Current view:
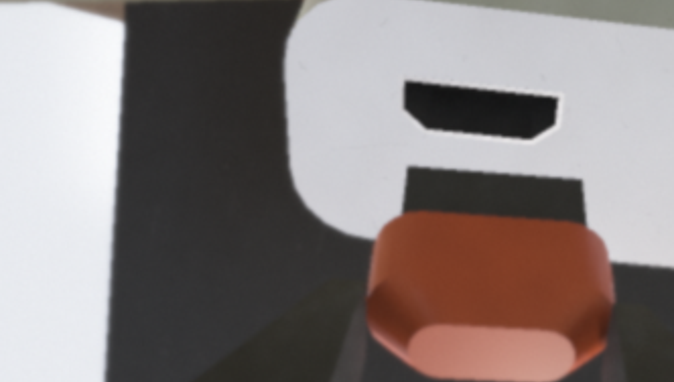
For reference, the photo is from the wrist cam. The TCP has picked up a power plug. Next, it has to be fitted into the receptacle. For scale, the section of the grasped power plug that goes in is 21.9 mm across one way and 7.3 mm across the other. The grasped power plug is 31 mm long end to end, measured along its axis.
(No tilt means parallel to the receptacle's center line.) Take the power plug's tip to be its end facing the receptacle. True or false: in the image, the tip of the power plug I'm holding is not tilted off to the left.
False
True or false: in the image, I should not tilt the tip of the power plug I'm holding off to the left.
True
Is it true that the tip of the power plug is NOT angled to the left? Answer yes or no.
no
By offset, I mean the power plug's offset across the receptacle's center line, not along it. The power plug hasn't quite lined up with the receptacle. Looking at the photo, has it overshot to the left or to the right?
It has overshot to the right.
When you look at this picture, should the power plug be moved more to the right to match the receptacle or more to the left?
left
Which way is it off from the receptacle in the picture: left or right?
Right
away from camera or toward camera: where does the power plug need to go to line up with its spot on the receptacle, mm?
away from camera, 3.0 mm
